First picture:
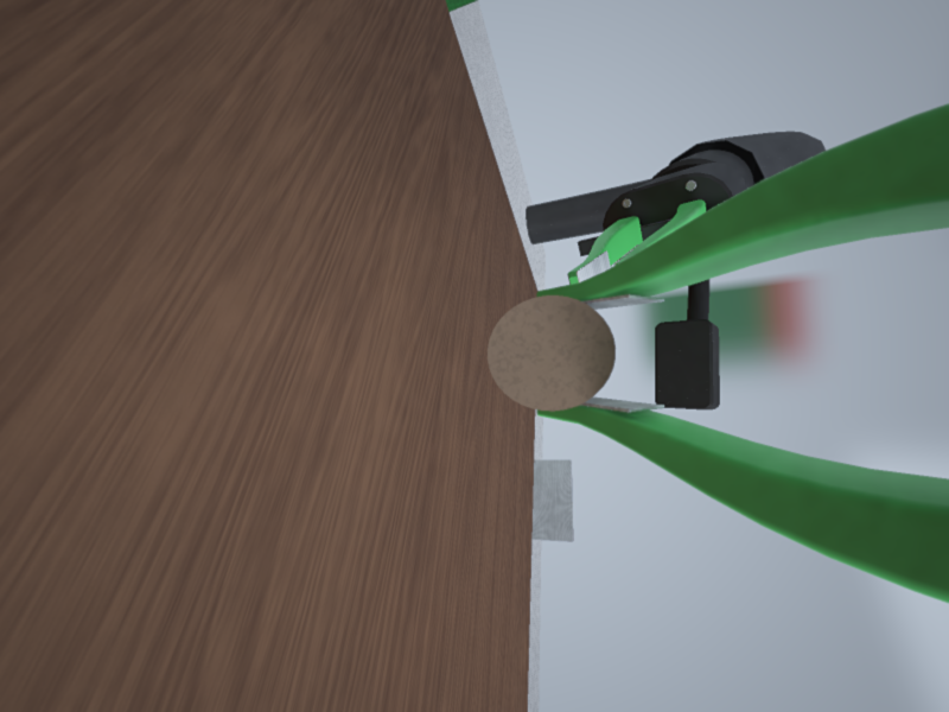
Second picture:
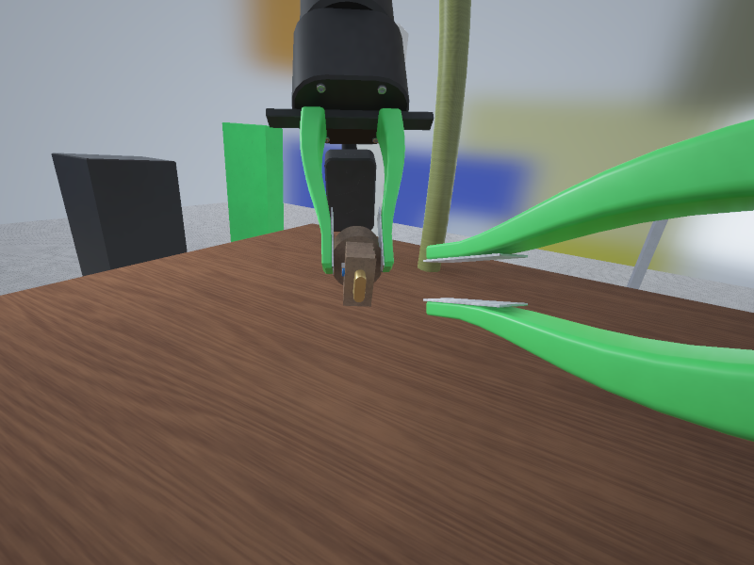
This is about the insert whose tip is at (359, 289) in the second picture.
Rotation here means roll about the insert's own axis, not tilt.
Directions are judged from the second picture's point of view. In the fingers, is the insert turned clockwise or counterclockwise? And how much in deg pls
5.0° clockwise
